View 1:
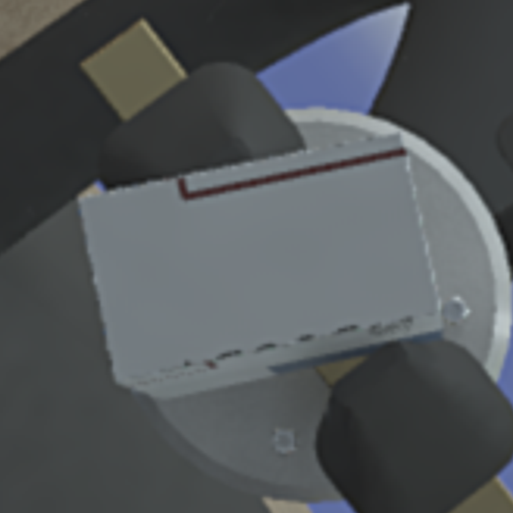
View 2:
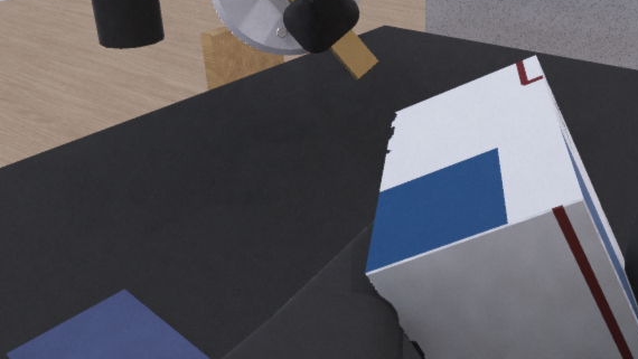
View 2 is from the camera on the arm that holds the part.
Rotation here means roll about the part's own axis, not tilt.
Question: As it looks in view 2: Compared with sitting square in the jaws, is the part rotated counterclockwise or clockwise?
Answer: Counterclockwise
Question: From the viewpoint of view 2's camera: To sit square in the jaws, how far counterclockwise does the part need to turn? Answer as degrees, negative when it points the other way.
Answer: -25
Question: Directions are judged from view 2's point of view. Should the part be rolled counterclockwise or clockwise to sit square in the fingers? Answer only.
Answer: Clockwise
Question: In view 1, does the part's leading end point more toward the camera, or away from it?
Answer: Toward
